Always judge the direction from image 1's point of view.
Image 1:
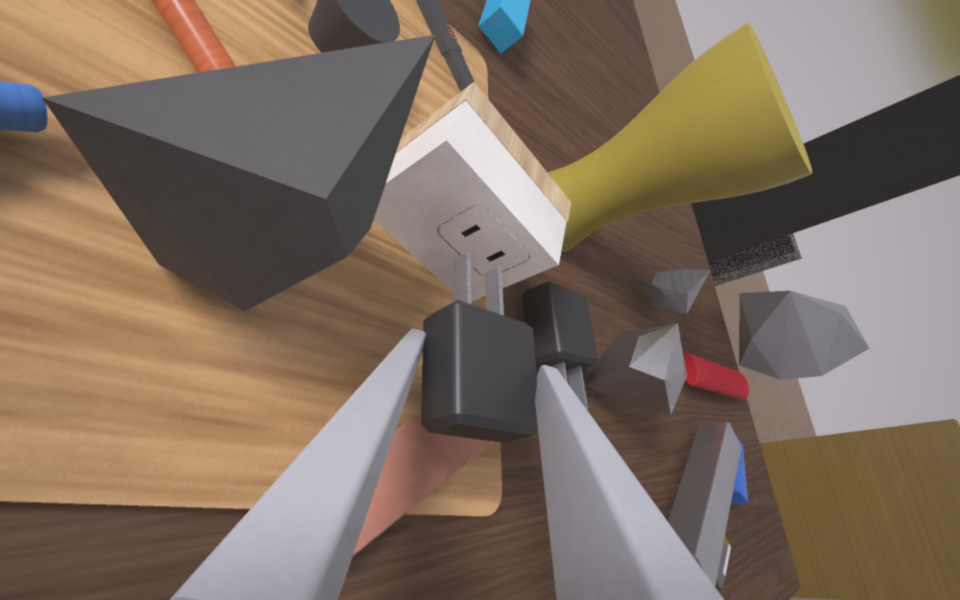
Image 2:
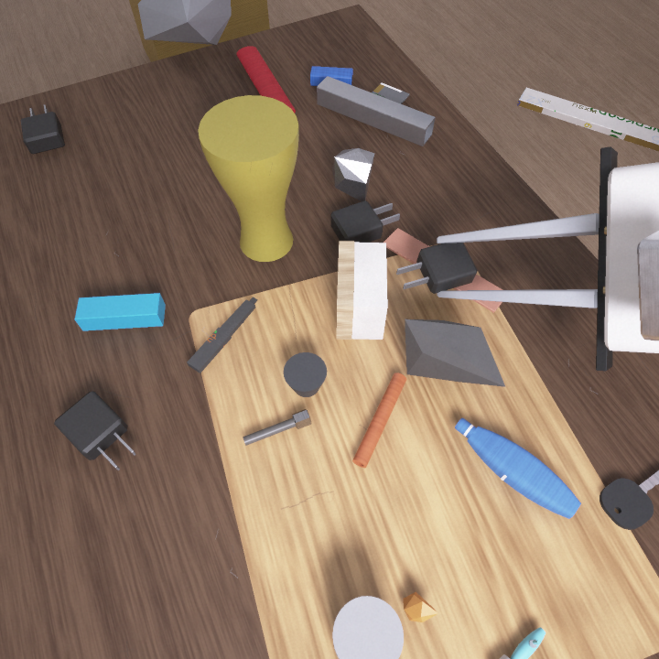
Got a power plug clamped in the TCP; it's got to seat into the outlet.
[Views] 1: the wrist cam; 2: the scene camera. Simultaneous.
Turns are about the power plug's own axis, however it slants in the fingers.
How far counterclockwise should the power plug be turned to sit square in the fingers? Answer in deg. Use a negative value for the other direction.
+31
